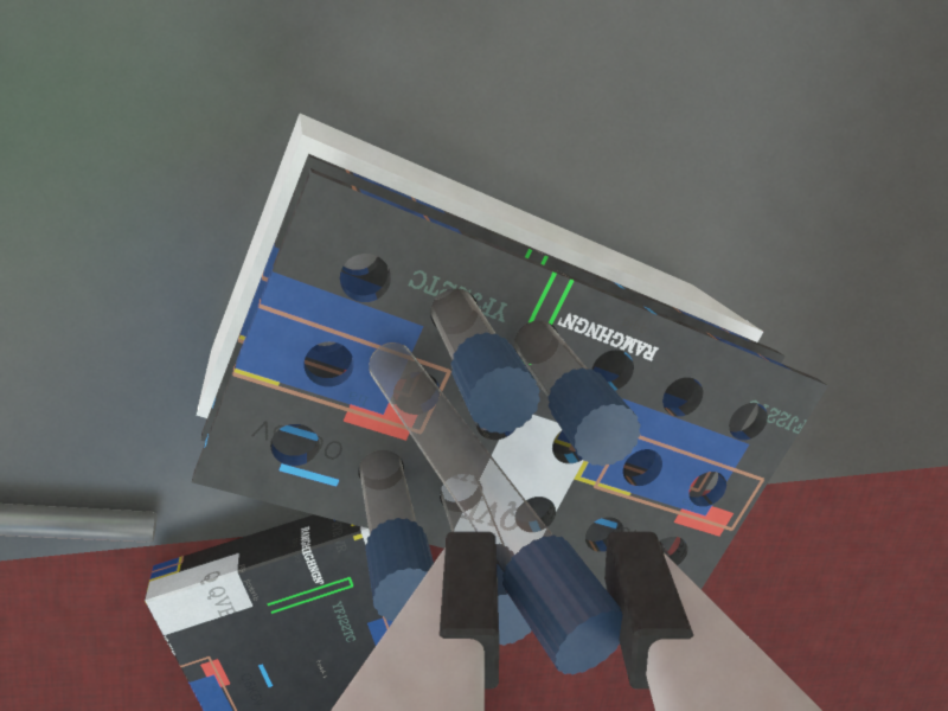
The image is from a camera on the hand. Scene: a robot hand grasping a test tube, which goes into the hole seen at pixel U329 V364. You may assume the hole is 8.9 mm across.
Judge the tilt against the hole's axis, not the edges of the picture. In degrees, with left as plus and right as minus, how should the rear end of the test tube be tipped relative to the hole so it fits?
+13°

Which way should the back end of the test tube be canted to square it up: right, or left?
It should be canted left.

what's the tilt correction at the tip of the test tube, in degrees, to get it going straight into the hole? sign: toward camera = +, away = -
-11°

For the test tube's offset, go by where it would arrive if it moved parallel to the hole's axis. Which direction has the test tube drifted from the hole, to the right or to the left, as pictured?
It has drifted to the right.

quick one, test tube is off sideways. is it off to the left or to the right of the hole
to the right
